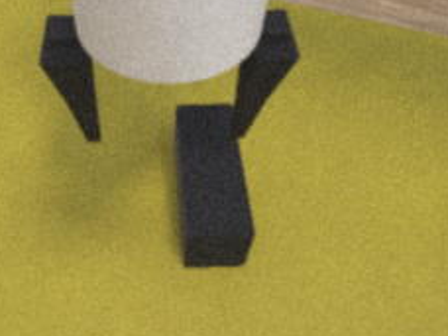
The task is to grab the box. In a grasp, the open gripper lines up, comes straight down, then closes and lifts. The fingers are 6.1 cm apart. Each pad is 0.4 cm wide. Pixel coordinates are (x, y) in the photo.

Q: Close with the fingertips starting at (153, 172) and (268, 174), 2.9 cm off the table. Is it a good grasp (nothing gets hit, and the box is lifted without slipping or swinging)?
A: Yes.
